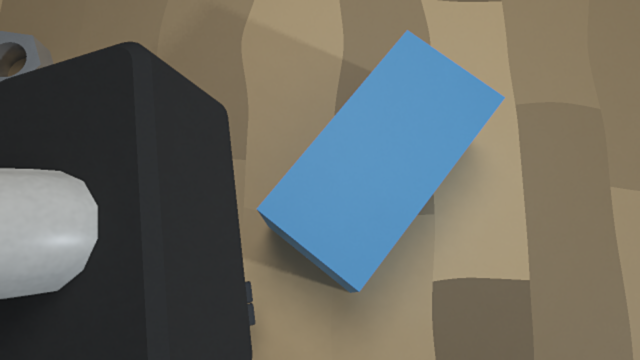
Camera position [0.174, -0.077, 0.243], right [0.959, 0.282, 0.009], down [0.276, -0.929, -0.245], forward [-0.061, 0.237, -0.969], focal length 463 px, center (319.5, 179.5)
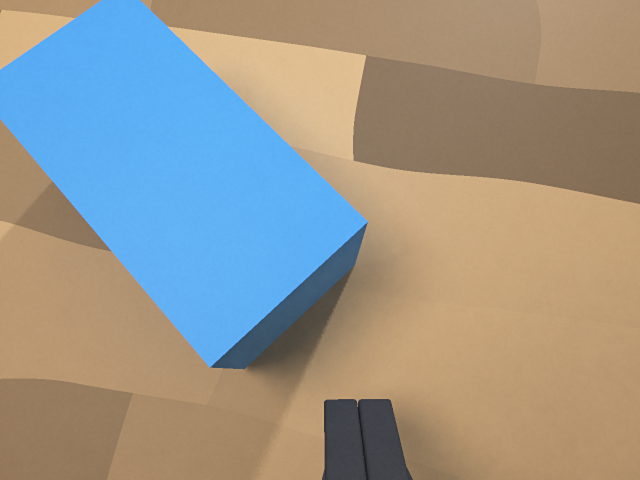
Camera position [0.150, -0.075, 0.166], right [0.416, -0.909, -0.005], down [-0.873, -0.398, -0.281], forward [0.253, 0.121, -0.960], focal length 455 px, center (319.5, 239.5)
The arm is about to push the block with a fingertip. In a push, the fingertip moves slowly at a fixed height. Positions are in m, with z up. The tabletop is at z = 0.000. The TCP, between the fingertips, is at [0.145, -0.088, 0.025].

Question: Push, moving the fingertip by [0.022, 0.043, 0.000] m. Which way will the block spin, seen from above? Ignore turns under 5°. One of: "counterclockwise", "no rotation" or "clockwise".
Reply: no rotation
